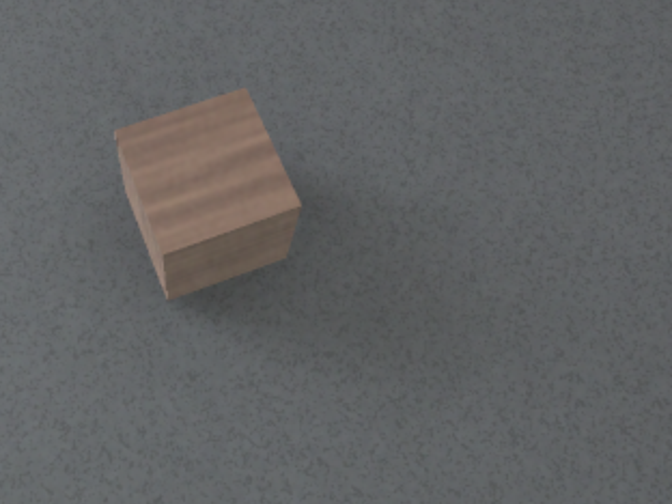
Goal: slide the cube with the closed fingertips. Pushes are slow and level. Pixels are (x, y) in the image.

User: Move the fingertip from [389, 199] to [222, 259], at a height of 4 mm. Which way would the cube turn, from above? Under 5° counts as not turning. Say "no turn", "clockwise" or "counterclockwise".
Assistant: clockwise

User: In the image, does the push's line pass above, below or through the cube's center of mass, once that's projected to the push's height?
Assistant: Below it

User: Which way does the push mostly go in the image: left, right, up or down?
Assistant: left
